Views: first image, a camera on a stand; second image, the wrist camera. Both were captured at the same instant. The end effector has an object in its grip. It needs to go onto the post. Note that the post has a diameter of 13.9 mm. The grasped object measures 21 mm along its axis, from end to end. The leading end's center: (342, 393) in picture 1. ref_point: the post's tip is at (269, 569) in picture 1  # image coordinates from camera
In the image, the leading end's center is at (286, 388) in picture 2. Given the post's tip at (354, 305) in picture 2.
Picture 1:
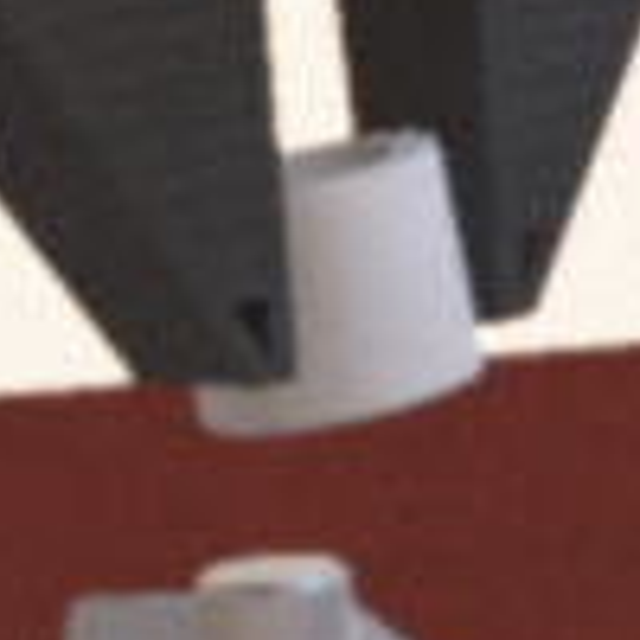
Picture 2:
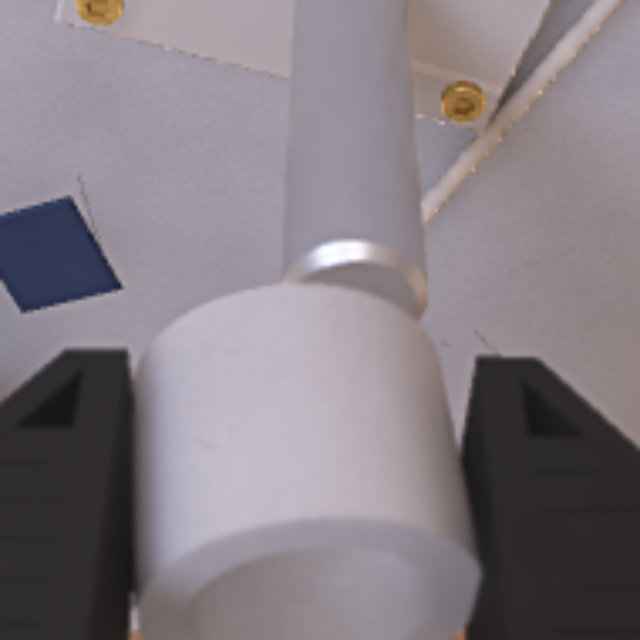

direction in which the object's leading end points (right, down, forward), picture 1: [0.24, 0.95, 0.20]
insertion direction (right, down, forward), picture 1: [0.13, 0.98, 0.17]
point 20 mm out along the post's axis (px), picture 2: (357, 478)
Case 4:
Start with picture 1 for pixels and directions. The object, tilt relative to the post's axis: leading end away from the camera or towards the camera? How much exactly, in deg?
away, 2 degrees
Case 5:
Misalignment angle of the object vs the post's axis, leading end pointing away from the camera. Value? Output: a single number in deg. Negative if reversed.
+2
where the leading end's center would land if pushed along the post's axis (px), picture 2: (290, 261)
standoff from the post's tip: 15 mm
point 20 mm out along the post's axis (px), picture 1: (246, 350)
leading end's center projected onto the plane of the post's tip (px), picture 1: (359, 559)
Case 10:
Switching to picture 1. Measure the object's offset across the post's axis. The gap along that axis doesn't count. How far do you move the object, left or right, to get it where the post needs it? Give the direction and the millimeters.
8 mm left
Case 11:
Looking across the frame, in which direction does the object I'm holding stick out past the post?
To the right.
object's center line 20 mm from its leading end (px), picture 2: (310, 604)
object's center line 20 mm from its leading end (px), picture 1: (295, 176)
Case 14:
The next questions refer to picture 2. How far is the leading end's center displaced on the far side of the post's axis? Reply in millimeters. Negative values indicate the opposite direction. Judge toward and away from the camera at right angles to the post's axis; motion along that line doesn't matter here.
-6
